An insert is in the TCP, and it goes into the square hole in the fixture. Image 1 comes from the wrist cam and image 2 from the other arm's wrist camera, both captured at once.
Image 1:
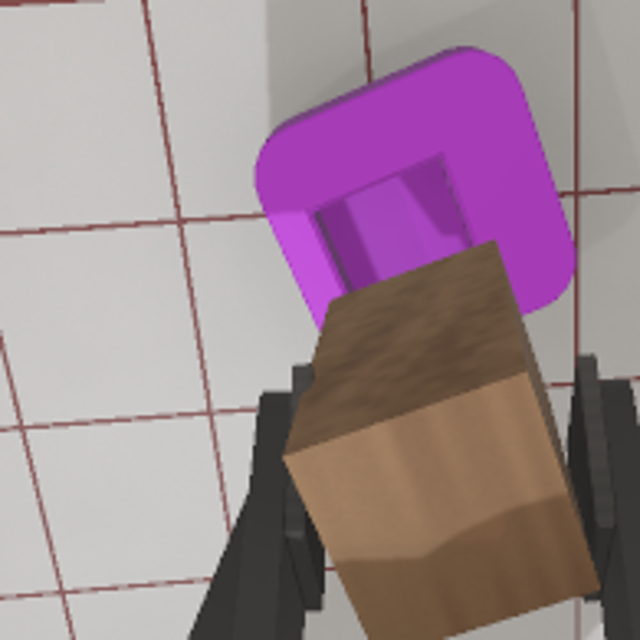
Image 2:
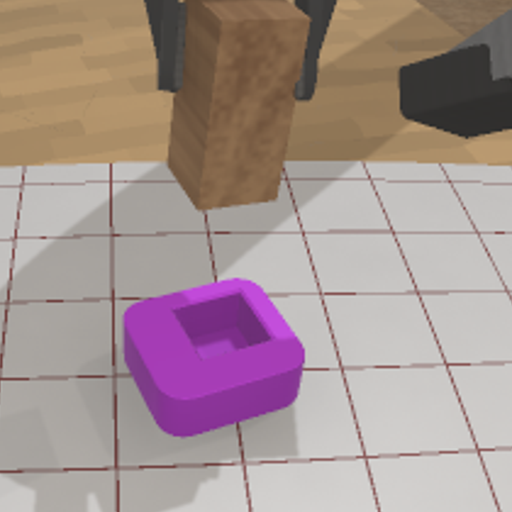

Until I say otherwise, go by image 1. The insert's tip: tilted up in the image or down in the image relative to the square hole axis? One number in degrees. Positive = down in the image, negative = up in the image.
-1
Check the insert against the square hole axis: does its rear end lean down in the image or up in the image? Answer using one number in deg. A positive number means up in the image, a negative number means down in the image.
-1
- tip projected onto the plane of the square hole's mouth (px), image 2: (211, 315)
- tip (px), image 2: (220, 182)
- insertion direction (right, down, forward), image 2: [-0.02, 0.70, 0.72]
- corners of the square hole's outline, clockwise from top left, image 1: (312, 213), (440, 158), (489, 289), (367, 339)
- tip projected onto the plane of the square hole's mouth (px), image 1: (420, 270)
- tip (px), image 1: (442, 350)
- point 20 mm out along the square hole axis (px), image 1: (408, 276)
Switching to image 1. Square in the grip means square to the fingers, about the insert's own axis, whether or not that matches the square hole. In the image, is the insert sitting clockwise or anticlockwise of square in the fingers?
anticlockwise
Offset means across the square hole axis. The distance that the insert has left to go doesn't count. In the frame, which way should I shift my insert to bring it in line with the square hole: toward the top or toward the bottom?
top
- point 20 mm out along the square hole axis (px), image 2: (225, 276)
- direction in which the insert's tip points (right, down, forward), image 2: [-0.09, 0.71, 0.70]
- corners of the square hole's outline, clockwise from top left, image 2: (172, 307), (240, 290), (273, 337), (202, 357)
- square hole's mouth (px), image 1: (403, 252)
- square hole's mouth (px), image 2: (222, 322)
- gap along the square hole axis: 54 mm
